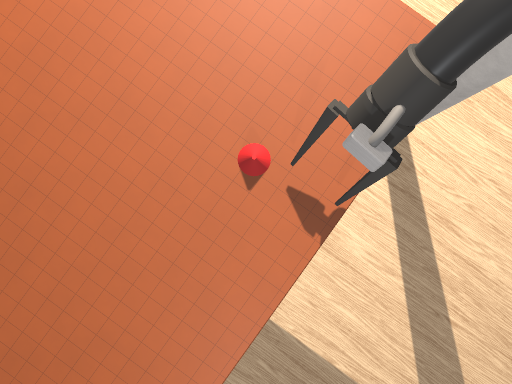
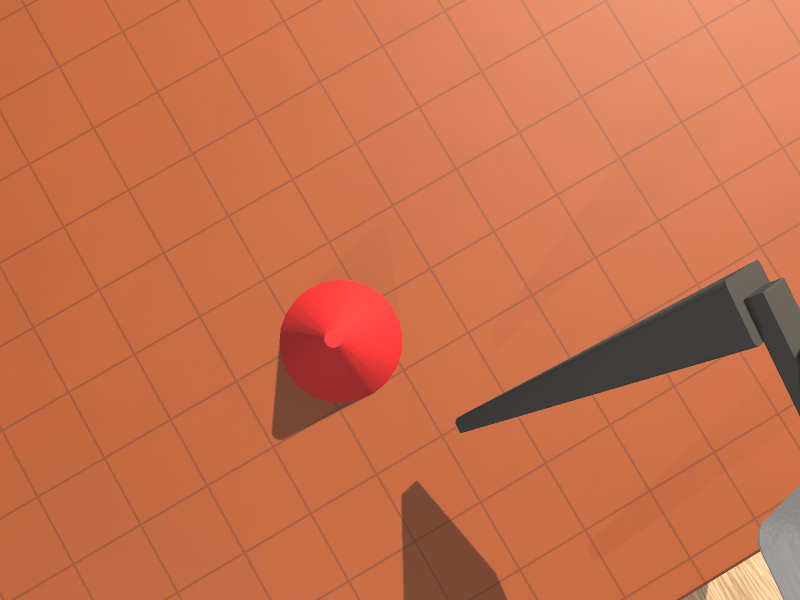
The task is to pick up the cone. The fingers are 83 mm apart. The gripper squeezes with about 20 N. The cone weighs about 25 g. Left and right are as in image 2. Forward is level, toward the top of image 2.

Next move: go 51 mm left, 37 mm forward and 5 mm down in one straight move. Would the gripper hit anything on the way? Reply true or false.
true
